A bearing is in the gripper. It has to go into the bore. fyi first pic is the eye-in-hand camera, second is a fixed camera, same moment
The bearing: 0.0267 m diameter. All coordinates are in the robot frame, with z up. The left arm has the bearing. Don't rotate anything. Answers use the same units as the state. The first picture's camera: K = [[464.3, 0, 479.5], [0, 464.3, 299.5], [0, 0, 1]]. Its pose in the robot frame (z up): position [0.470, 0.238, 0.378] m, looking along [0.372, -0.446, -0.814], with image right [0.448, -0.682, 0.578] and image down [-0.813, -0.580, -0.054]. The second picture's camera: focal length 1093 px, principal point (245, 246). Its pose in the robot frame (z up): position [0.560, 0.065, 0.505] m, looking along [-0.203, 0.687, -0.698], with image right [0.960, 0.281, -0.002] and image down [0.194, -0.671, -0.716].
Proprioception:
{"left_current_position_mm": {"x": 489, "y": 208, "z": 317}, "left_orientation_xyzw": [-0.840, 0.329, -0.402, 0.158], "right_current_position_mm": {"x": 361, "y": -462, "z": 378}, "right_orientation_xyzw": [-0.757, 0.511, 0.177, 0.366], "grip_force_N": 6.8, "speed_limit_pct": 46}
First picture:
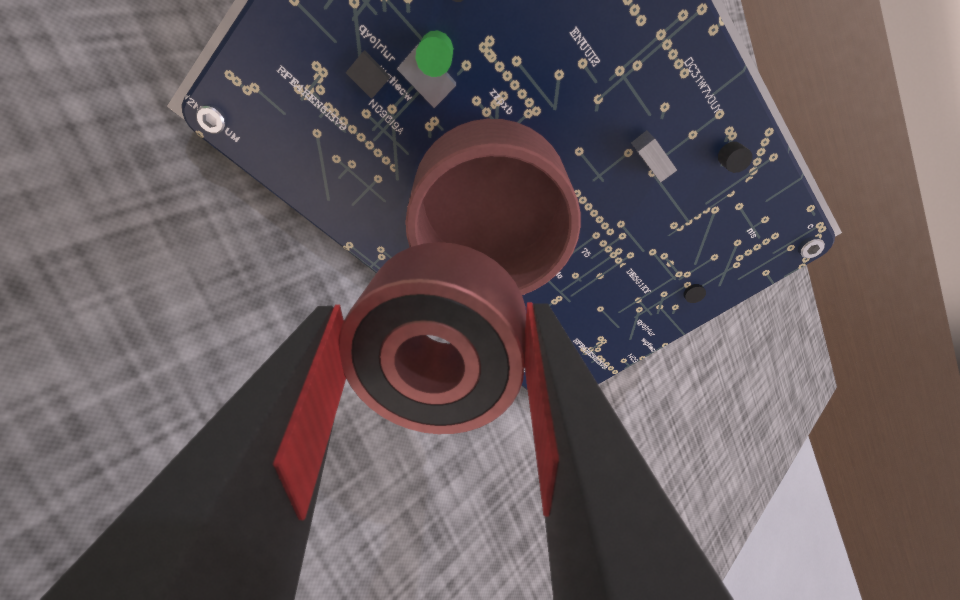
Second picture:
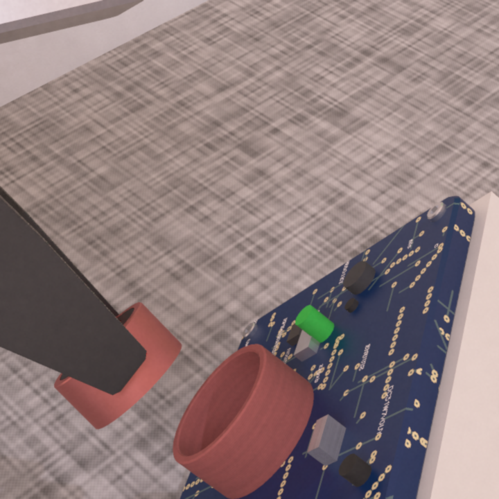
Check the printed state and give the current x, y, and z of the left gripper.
{"x": 489, "y": 208, "z": 317}
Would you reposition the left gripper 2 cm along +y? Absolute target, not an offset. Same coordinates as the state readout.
{"x": 489, "y": 228, "z": 317}
